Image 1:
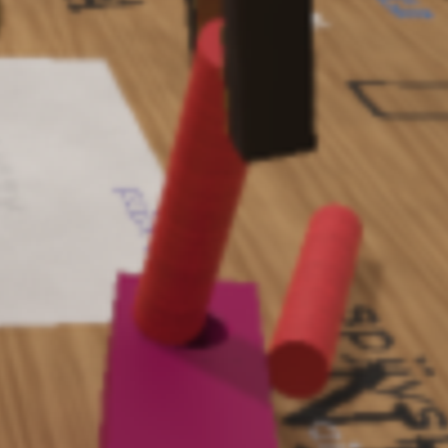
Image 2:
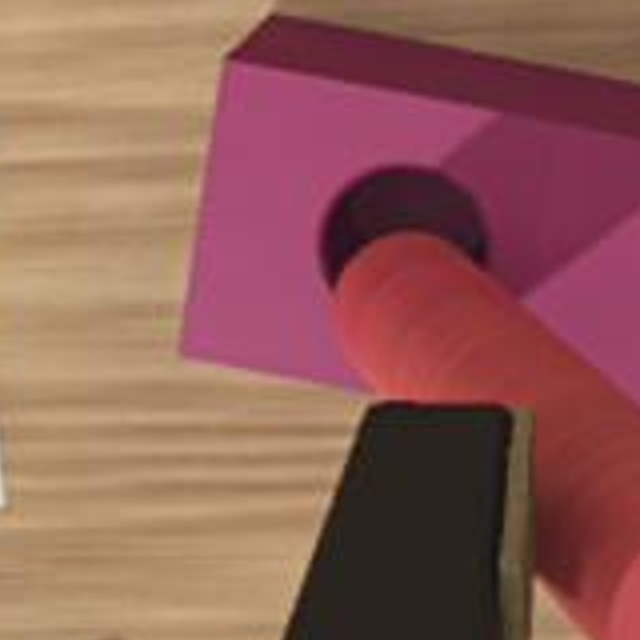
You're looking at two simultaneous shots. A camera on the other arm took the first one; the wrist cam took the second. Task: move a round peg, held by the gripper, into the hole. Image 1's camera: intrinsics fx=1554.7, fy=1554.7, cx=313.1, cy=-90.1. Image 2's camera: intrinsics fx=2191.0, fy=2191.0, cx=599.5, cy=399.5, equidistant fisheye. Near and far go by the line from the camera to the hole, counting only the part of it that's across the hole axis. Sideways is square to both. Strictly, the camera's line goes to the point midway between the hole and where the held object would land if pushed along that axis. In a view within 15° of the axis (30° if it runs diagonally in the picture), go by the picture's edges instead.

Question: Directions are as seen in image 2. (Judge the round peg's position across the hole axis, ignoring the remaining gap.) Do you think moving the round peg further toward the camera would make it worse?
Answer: No

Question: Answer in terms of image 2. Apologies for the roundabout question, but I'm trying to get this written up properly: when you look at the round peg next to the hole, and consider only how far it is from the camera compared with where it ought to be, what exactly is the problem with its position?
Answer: It's too far from the camera

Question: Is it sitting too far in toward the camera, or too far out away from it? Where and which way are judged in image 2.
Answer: Too far out away from it

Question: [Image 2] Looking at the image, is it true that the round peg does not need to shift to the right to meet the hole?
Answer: Yes

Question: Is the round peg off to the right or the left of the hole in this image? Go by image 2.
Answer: The right

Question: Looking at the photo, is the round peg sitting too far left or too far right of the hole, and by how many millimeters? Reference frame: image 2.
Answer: Too far right, 1.7 mm

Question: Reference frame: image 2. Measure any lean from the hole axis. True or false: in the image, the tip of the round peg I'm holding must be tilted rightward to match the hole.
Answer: True
